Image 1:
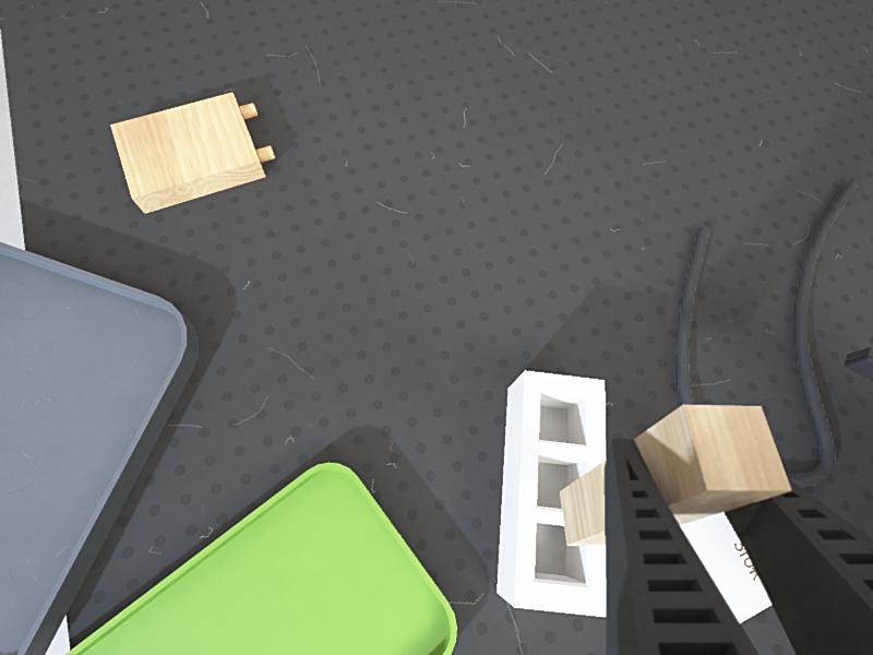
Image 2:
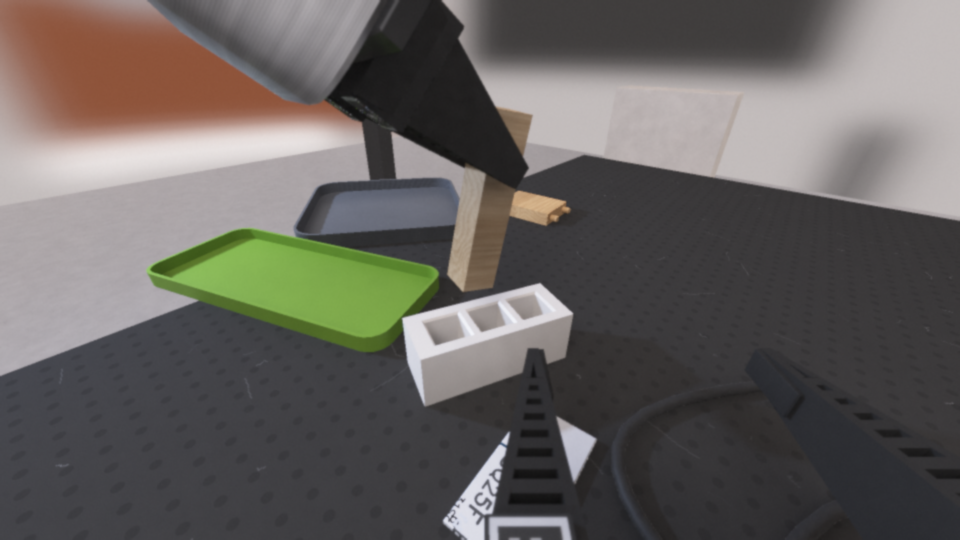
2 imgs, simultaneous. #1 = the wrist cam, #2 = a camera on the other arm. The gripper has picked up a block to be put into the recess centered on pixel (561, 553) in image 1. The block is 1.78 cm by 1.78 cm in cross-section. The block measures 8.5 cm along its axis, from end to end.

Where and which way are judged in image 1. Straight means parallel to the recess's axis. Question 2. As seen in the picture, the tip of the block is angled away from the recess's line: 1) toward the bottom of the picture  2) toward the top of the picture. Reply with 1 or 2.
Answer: 1
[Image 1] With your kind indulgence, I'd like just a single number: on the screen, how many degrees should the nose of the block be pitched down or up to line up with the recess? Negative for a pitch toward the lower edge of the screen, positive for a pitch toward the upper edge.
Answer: +11°
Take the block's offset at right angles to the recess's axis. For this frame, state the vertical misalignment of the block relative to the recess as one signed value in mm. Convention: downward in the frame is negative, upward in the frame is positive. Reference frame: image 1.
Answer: +13.4 mm
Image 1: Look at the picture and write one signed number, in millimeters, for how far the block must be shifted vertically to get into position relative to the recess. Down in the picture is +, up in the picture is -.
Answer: +13.4 mm
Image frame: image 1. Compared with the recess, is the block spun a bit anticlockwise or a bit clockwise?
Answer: anticlockwise
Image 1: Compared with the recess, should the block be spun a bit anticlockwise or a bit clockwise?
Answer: clockwise
